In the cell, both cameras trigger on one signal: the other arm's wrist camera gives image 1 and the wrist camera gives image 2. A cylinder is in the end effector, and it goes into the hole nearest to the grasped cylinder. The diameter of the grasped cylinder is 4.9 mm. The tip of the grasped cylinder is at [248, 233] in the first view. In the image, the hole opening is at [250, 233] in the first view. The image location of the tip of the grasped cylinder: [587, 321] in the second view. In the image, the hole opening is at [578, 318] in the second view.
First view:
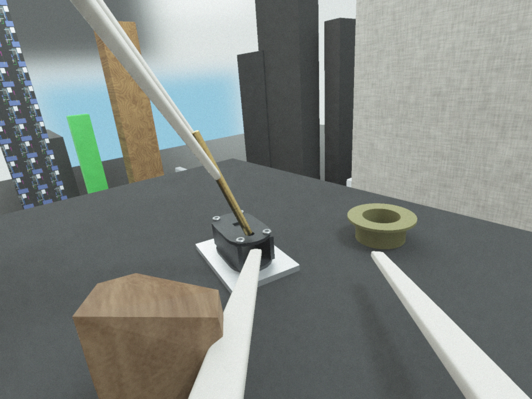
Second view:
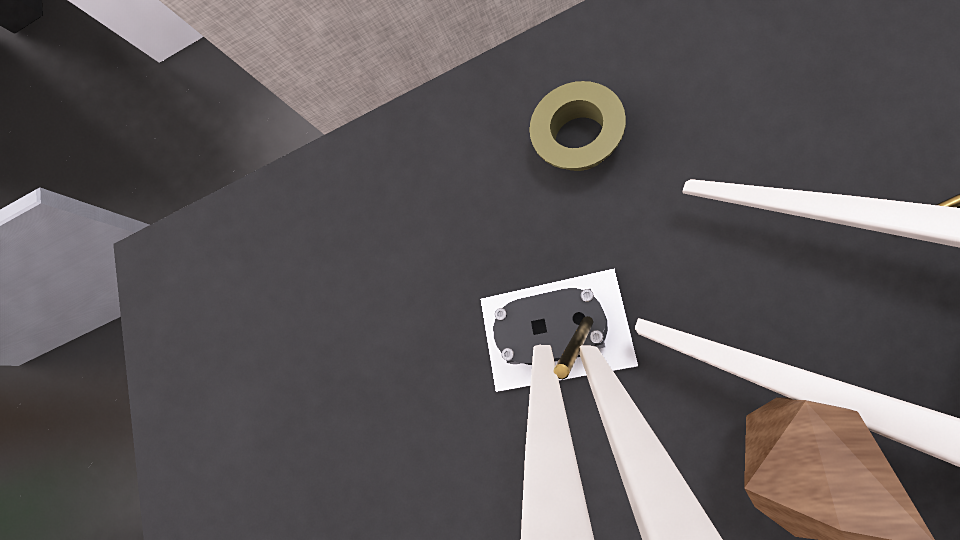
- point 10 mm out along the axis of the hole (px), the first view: [248, 219]
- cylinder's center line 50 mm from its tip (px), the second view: [570, 353]
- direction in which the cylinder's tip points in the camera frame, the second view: [0.31, -0.12, 0.94]
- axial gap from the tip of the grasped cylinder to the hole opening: 2.4 mm
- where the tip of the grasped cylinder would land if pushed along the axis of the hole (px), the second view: [588, 322]
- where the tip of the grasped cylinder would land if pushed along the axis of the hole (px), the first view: [249, 237]
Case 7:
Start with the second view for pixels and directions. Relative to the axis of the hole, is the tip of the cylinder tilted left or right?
right
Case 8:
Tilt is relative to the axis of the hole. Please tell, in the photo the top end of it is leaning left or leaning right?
left
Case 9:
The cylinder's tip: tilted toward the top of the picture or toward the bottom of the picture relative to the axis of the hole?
up
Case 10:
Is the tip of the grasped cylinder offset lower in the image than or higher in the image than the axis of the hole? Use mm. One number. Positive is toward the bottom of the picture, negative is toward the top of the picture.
1.8
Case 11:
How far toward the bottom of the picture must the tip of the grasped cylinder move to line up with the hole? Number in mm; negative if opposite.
-1.8
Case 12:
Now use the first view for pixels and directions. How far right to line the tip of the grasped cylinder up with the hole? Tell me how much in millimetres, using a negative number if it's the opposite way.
0.7
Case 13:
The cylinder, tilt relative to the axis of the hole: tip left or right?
right
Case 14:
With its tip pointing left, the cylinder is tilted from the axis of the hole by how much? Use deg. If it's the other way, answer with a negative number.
-20
